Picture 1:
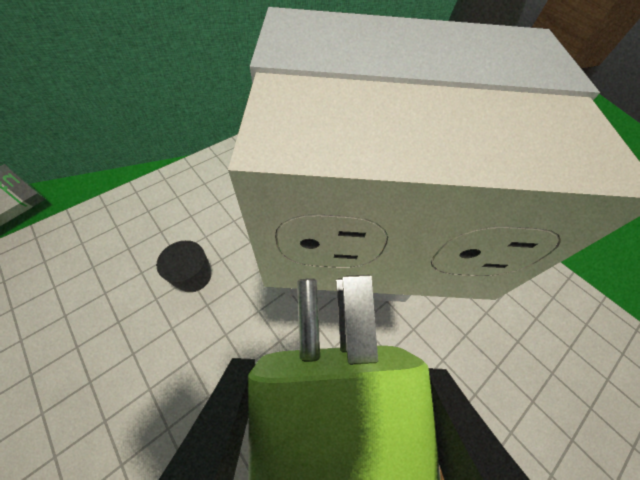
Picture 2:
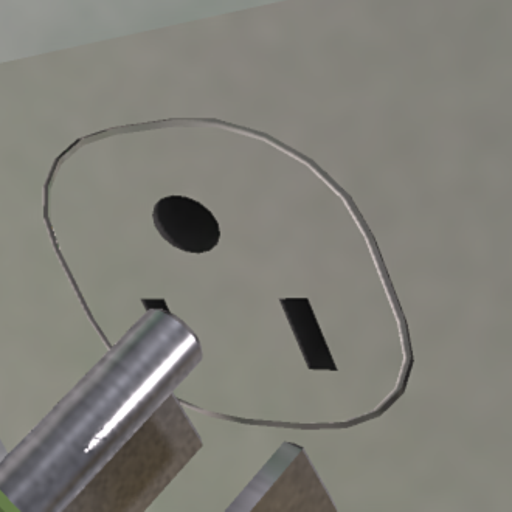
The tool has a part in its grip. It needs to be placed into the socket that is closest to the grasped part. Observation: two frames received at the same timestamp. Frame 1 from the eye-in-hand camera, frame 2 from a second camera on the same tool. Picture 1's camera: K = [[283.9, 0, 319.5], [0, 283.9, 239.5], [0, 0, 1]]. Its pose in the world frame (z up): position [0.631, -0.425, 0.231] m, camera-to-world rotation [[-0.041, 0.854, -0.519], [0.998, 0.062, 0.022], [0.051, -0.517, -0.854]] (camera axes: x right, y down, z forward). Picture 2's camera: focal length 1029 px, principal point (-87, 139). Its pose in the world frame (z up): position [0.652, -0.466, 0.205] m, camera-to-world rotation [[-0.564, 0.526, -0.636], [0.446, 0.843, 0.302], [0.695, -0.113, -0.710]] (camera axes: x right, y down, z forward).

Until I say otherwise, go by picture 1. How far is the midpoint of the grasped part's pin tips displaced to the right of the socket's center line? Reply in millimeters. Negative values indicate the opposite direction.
0.3
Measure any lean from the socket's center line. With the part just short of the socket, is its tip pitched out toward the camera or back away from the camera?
Out toward the camera
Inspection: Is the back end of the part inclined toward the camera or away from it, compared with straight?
The back end is inclined 20.9° away from the camera.
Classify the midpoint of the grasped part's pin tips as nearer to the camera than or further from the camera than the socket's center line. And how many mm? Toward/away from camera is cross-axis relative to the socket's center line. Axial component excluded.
nearer, 5.3 mm
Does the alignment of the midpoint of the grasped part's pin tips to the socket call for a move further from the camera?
yes
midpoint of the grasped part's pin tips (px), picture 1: (331, 277)
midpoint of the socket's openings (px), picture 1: (330, 245)
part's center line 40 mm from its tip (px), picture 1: (341, 462)
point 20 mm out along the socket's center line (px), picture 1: (328, 315)
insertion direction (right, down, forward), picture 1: [0.04, -0.85, 0.52]
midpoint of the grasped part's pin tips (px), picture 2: (214, 390)
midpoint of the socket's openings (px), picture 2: (212, 283)
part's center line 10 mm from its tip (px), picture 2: (120, 493)
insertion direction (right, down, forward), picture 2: [0.56, -0.53, 0.64]
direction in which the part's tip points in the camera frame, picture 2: [0.72, -0.62, 0.31]
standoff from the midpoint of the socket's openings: 12.3 mm
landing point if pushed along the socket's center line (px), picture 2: (273, 282)
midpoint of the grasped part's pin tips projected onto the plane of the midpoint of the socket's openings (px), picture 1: (332, 235)
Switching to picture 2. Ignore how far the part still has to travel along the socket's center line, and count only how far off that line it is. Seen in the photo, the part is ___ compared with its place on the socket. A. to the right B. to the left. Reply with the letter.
A
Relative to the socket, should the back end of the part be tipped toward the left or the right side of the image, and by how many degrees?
Toward the right side, 11.0 degrees
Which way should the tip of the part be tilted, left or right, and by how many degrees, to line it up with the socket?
Left, 11.0 degrees
